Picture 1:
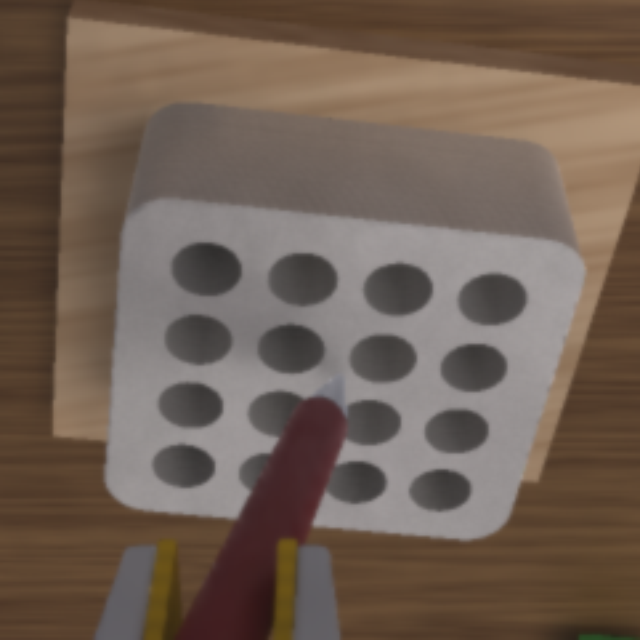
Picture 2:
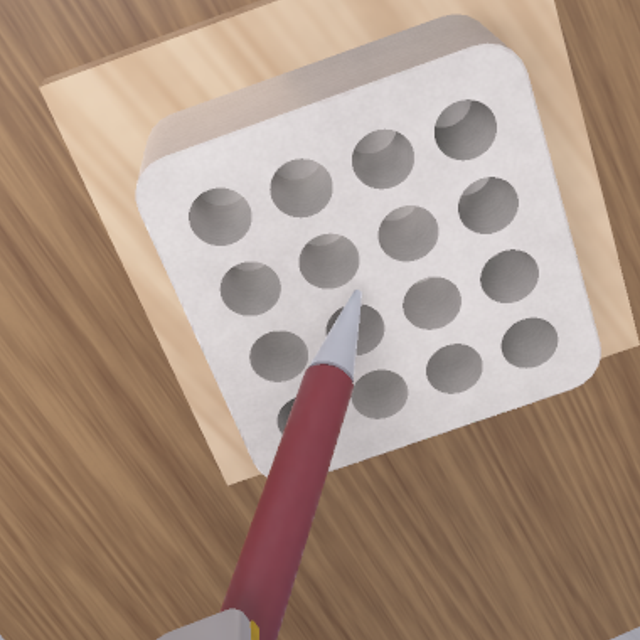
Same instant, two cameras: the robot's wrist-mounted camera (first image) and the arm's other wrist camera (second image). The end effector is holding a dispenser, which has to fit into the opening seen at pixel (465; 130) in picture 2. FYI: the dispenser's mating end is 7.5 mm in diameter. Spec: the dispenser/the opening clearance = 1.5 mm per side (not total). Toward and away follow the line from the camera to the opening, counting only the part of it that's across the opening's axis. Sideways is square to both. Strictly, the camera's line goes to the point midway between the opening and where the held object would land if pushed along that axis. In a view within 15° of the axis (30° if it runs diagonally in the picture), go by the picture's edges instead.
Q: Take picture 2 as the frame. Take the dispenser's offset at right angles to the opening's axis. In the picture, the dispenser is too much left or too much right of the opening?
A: Too much left
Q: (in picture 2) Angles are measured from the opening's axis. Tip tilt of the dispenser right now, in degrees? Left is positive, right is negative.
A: -27°
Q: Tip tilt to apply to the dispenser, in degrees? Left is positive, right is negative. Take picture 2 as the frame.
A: +27°
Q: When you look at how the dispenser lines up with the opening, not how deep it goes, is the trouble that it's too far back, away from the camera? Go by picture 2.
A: Yes
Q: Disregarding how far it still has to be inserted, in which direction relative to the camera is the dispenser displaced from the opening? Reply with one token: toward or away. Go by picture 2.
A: away
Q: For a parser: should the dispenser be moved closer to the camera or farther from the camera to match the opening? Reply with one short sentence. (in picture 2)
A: It should be moved closer to the camera.
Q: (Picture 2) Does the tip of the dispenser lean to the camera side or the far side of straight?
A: It leans to the camera side, by 12°.
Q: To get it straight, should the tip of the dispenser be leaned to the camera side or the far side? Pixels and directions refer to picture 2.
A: Lean it 12° to the far side.
